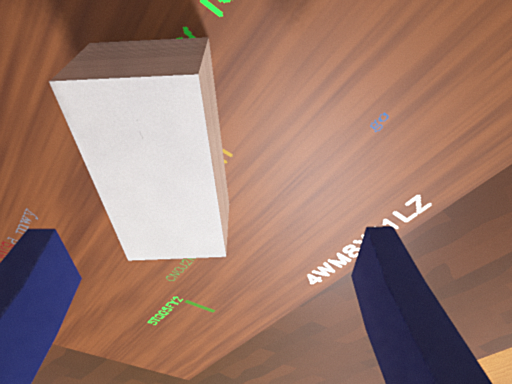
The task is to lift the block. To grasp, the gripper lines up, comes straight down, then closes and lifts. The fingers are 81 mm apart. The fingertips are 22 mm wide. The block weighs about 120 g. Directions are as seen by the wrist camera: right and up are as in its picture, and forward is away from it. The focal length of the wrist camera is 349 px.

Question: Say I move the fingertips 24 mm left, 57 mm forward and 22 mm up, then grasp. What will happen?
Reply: It's held firmly, and lifts cleanly.

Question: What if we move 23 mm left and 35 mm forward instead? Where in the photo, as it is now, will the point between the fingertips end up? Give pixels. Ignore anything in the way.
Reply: (166, 238)

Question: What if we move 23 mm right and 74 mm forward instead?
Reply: (279, 227)
